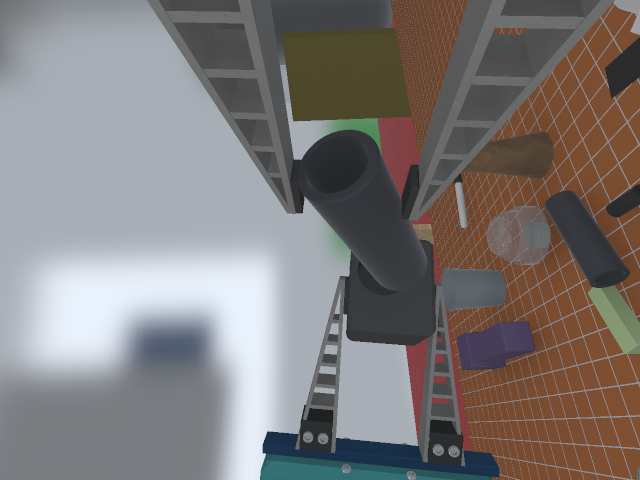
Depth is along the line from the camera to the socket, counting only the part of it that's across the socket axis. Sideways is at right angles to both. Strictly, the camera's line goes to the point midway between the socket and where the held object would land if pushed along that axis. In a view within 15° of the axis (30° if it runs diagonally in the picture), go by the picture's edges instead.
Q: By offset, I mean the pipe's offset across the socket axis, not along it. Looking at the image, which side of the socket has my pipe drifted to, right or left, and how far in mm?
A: Right, 6 mm
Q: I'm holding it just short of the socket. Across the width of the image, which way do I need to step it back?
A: To the left.
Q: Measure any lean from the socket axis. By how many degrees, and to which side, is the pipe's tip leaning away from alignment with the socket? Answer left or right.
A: 20.6 degrees, right
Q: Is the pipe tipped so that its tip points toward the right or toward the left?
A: Its tip points toward the right.
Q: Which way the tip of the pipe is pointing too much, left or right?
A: It points too much to the right.
